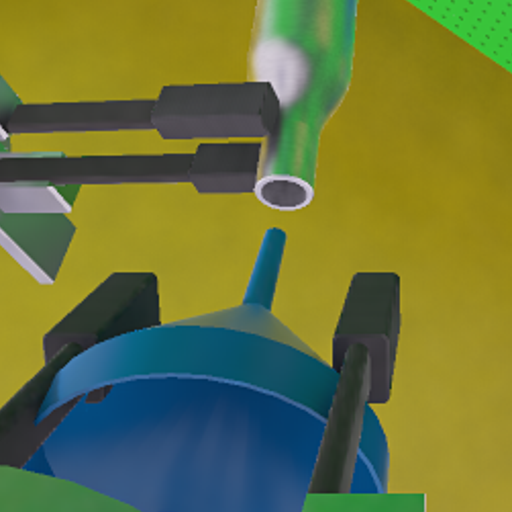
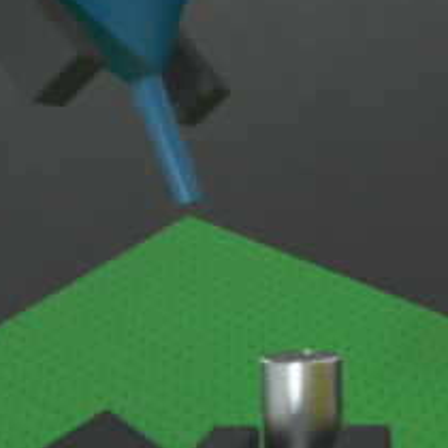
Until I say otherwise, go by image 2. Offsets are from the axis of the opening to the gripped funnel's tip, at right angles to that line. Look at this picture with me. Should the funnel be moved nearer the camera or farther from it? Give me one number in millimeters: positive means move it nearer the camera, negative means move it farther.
+15.1 mm
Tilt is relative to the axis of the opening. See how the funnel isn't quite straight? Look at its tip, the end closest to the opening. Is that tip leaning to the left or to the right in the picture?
Right
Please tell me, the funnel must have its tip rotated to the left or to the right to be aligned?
To the left.
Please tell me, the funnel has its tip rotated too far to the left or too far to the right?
Too far to the right.
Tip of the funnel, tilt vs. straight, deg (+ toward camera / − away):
8°
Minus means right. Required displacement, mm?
-20.6 mm
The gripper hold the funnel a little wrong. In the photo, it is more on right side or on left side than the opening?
Left side
